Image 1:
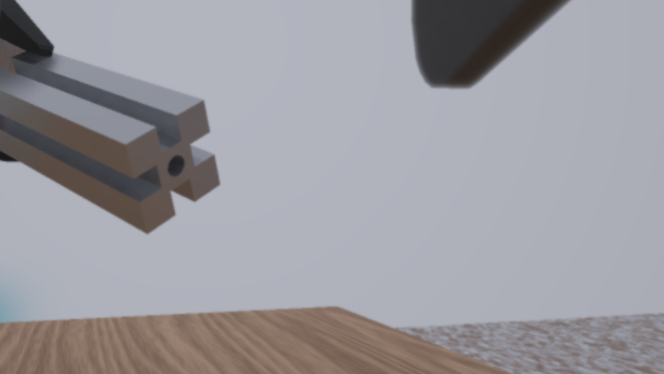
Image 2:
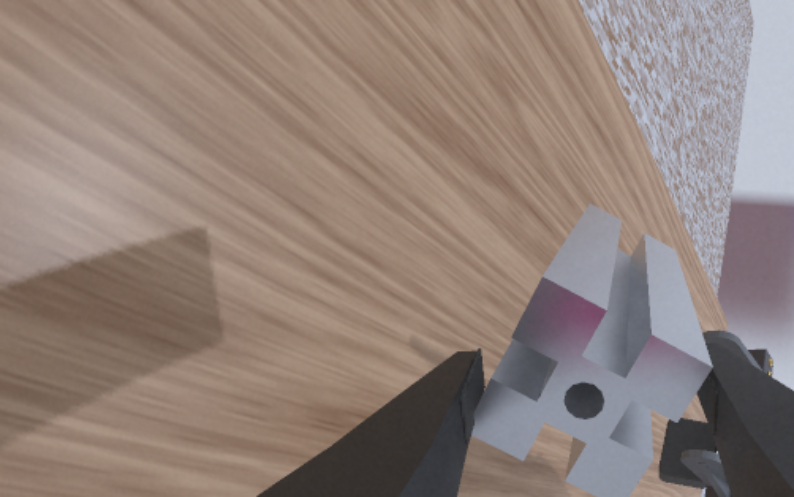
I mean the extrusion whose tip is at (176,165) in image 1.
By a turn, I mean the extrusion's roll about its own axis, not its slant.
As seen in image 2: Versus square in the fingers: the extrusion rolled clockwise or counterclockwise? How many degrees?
Clockwise, 29°
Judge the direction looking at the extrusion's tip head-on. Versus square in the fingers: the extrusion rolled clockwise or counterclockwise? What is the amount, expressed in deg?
Counterclockwise, 29°
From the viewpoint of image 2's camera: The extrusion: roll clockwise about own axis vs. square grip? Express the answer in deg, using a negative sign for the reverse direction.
29
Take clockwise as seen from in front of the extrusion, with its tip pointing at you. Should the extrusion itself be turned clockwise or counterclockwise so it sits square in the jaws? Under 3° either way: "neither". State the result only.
Clockwise
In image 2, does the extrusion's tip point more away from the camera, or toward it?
Away
